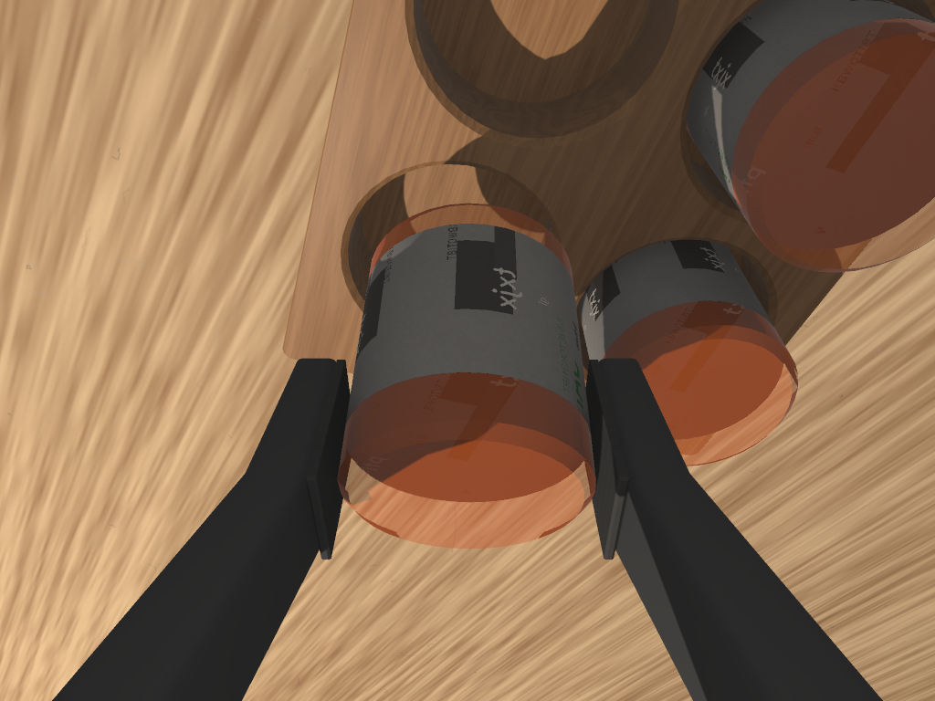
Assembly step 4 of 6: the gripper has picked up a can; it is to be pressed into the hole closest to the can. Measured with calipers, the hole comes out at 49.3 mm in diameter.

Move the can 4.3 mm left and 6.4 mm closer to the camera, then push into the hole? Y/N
No. That move goes the wrong way. Tilt the can's rear end 12° closer to the camera, pivoting on its leading end. Move the can 4.3 mm left and 6.4 mm farther from the camera. Then guide it straight in.
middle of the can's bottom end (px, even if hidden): [470, 277]
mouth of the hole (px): [451, 266]
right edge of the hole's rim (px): [555, 268]
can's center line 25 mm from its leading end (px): [468, 369]
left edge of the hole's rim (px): [347, 263]
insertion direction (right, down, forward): [0.00, -0.63, 0.78]
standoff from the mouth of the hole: 14.5 mm
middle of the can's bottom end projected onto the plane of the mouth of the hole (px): [470, 242]
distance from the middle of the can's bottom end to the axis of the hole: 7.7 mm
